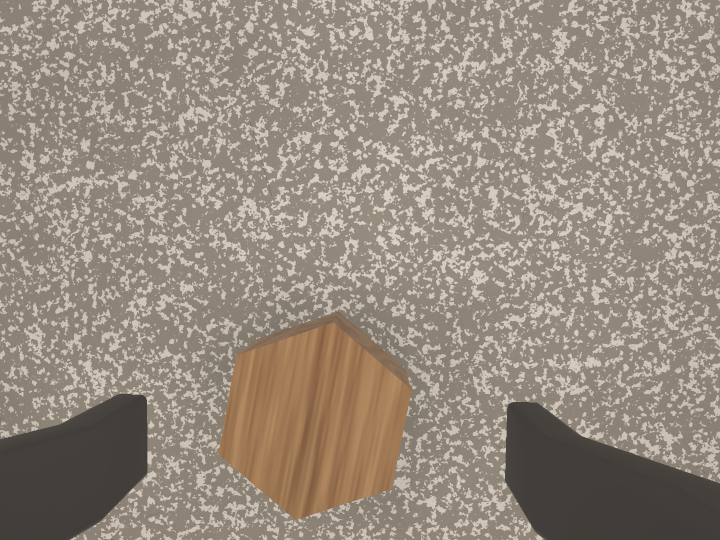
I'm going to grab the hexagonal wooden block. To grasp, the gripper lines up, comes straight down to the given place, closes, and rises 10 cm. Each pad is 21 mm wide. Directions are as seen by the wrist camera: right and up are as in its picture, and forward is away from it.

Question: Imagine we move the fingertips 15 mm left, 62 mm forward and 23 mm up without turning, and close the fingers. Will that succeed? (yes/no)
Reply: no

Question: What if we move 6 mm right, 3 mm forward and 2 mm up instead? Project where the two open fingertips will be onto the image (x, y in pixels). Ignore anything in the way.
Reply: (178, 425) and (527, 432)

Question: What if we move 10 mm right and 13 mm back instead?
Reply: (167, 456) and (569, 465)

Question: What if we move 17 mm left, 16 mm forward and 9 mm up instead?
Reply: (112, 384) and (426, 390)

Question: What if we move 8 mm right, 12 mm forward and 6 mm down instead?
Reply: (197, 443) and (523, 450)
